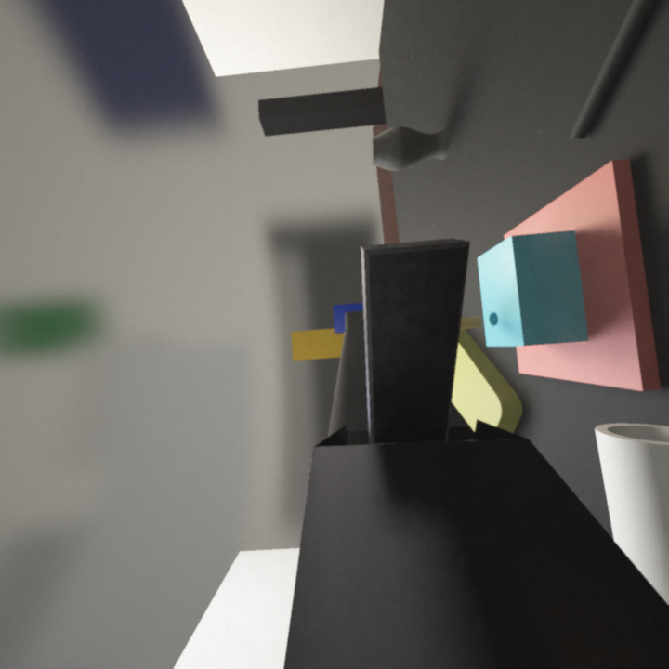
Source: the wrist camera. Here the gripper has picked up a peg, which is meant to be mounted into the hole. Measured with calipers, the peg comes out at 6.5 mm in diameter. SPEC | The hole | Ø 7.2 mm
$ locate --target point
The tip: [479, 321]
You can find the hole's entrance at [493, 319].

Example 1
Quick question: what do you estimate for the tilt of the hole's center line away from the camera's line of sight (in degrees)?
61°
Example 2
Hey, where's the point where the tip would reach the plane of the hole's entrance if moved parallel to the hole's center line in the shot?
[493, 320]
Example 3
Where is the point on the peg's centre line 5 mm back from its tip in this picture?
[470, 322]
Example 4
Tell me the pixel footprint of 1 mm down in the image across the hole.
1.8
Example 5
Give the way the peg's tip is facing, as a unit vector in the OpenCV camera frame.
[0.99, -0.12, -0.04]
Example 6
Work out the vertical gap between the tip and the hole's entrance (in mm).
7.5 mm
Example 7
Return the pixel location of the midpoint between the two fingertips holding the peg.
[364, 331]
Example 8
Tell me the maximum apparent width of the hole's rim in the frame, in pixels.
13 px
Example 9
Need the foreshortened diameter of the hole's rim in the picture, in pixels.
7 px
